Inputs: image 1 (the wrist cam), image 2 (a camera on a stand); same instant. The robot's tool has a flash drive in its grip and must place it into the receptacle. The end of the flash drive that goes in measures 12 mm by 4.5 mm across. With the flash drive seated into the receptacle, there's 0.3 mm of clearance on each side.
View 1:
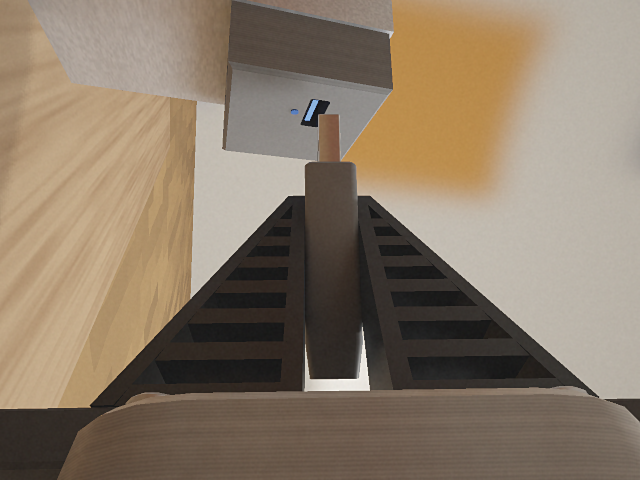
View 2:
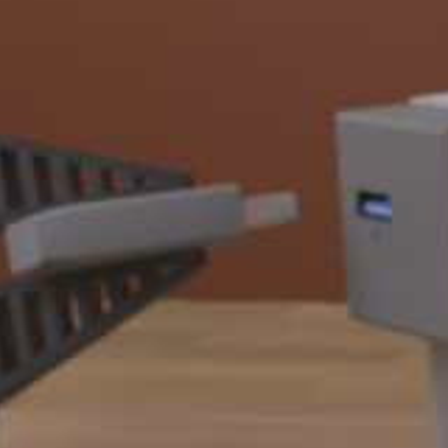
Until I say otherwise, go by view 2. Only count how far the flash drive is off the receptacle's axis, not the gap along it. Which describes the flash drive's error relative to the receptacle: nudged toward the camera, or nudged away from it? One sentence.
It's nudged away from the camera.

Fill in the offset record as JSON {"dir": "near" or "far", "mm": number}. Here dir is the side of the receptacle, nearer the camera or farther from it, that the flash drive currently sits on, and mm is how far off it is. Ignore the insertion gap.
{"dir": "far", "mm": 13}

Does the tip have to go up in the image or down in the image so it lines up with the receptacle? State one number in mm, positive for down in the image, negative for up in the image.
2

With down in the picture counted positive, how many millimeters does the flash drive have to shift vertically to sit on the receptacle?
2 mm

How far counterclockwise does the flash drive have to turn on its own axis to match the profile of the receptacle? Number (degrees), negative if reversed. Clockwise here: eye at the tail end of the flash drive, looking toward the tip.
-14

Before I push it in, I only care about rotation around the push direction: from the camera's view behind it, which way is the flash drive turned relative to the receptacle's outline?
Counterclockwise

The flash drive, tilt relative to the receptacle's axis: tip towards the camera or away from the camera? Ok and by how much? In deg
0 degrees

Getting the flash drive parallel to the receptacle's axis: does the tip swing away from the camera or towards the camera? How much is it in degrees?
0 degrees

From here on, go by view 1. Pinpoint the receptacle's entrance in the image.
(314, 113)

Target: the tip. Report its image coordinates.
(327, 128)

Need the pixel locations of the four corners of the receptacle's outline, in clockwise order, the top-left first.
(311, 98), (330, 101), (317, 127), (299, 125)

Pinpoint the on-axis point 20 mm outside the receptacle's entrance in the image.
(315, 184)

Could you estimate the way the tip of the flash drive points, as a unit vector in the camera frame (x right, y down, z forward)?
[-0.01, -0.97, 0.25]

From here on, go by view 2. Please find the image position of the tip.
(282, 209)

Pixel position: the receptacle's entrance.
(373, 205)

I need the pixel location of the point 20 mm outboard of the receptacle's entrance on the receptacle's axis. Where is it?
(276, 218)

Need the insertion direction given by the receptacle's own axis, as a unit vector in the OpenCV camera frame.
[0.90, -0.09, 0.42]

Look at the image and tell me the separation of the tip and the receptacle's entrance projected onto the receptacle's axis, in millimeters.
12

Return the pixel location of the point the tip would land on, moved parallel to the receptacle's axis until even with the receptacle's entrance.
(339, 201)

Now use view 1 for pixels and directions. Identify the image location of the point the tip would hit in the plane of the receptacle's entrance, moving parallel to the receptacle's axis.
(326, 82)

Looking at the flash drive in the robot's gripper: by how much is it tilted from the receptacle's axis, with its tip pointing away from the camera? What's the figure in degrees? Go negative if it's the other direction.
0
